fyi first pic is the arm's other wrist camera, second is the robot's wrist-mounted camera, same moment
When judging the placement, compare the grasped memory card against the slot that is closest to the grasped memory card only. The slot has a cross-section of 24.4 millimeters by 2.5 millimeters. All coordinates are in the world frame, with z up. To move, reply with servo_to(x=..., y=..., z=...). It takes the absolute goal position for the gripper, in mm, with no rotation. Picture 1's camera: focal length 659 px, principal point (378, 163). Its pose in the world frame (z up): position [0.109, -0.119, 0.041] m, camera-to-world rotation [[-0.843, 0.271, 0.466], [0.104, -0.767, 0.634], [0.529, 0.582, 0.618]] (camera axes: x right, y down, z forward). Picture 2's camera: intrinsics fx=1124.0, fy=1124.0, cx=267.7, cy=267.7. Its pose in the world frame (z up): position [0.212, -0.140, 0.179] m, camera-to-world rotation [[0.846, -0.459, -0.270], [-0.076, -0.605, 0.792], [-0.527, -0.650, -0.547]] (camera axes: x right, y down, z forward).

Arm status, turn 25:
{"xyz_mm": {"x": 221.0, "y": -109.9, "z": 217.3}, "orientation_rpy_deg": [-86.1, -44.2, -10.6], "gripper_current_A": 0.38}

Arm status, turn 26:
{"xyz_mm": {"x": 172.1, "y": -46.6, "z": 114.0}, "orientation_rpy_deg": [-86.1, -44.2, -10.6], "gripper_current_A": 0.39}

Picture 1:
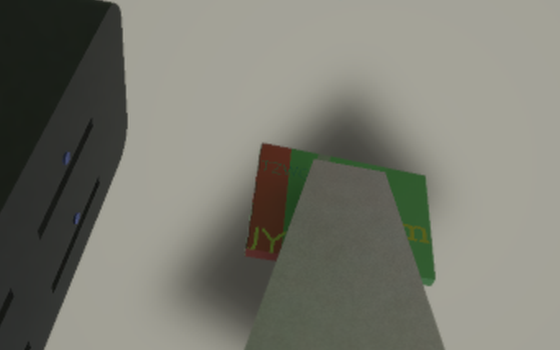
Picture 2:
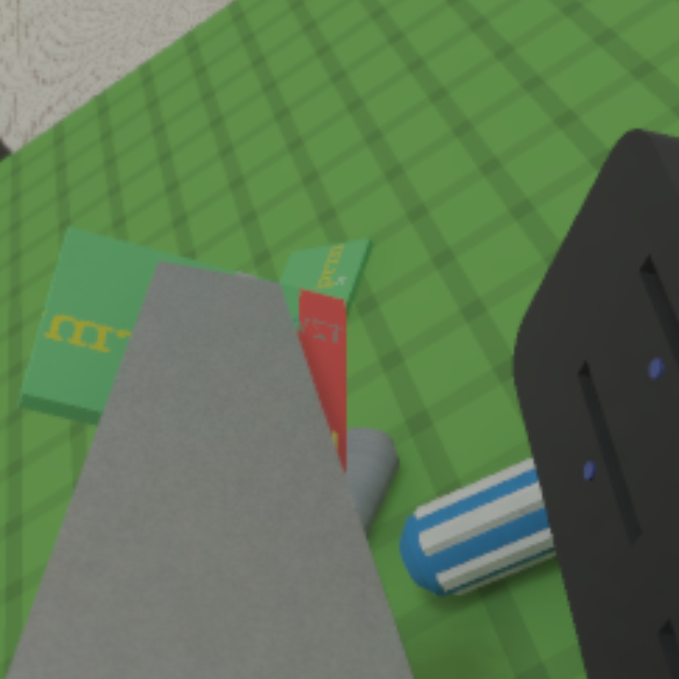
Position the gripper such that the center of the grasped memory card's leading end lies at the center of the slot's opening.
servo_to(x=192.4, y=-50.7, z=92.8)
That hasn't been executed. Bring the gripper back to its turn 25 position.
servo_to(x=221.0, y=-109.9, z=217.3)
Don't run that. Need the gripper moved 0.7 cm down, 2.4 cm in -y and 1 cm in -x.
servo_to(x=162.1, y=-70.6, z=107.0)
